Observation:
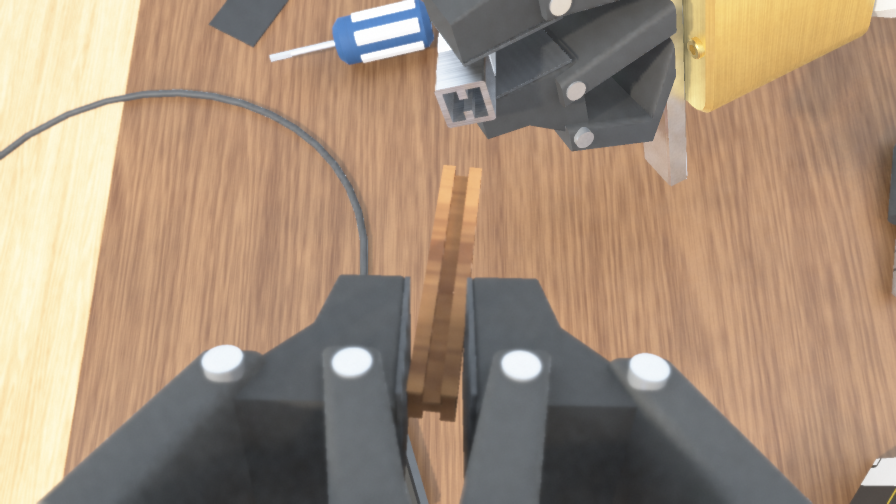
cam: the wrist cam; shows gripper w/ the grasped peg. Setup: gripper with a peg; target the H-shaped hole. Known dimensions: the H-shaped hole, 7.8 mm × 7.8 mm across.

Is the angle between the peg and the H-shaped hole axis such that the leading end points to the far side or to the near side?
far side
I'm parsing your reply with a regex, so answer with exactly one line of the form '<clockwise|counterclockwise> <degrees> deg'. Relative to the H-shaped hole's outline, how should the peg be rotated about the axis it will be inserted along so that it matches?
counterclockwise 17 deg
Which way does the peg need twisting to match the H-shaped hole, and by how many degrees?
Counterclockwise, 17°
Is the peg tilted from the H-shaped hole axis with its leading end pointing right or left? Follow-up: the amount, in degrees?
4° right
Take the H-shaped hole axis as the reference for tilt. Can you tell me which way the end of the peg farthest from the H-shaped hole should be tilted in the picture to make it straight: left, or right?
Right
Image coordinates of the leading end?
[461, 180]
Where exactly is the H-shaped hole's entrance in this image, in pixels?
[465, 105]
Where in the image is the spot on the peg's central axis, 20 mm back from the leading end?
[451, 260]
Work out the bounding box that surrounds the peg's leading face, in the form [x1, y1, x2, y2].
[442, 164, 482, 195]
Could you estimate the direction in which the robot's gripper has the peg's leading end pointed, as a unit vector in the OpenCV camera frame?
[0.10, -0.74, 0.67]
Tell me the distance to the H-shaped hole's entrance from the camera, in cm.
14.6 cm
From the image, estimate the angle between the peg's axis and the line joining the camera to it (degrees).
42
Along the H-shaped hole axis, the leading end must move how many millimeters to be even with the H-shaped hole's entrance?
21.0 mm
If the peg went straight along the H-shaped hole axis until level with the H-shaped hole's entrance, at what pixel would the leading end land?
[464, 104]
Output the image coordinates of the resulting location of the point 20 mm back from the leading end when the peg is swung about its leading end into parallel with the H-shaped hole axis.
[458, 267]
